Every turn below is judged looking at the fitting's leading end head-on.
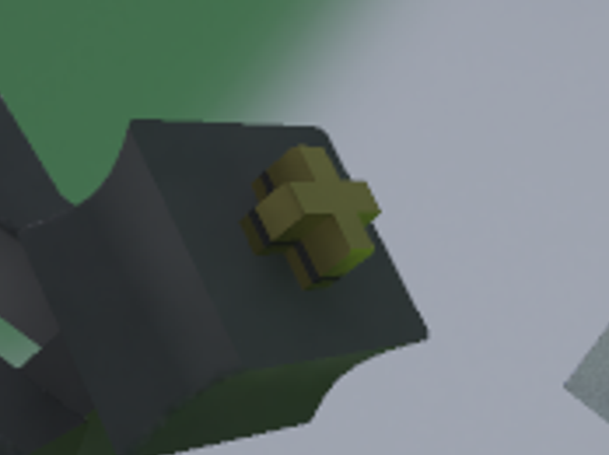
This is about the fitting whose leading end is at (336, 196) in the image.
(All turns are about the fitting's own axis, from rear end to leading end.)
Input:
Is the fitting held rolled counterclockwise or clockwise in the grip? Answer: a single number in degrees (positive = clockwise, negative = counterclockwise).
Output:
+15

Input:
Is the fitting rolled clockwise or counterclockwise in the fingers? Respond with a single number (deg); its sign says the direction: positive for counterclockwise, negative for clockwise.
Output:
-15
